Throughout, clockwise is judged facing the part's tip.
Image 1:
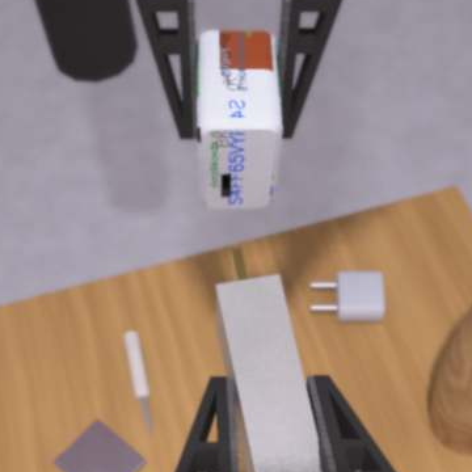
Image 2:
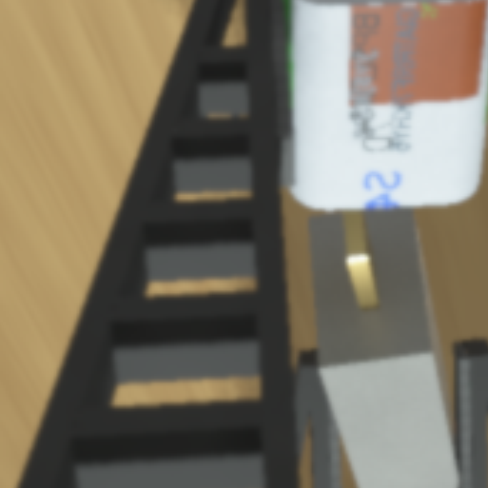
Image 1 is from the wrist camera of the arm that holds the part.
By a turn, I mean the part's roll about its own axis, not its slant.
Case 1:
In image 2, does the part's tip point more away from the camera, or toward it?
Toward
